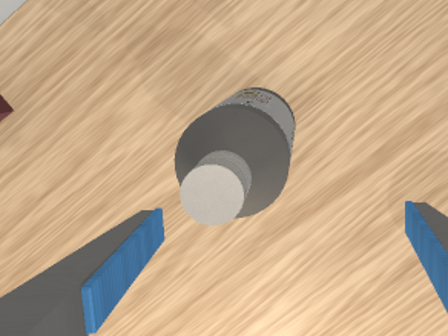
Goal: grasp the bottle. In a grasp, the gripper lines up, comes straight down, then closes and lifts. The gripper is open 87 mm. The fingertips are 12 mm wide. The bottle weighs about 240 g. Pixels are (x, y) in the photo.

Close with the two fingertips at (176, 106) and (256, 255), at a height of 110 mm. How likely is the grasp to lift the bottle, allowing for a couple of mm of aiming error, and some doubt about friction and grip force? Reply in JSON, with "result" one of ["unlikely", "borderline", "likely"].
{"result": "likely"}
